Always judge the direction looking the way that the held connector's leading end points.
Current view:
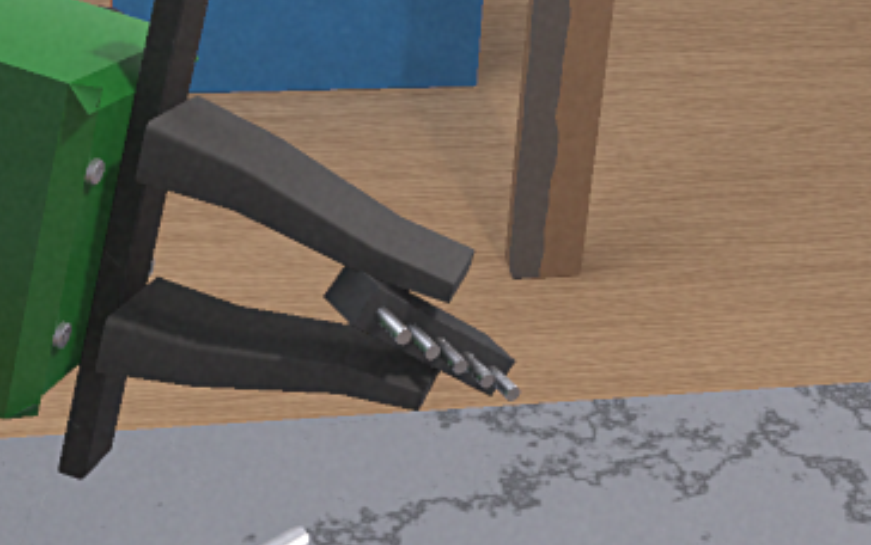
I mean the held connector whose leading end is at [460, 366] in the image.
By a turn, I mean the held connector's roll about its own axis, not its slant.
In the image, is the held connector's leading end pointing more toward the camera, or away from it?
toward

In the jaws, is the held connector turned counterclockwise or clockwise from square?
counterclockwise
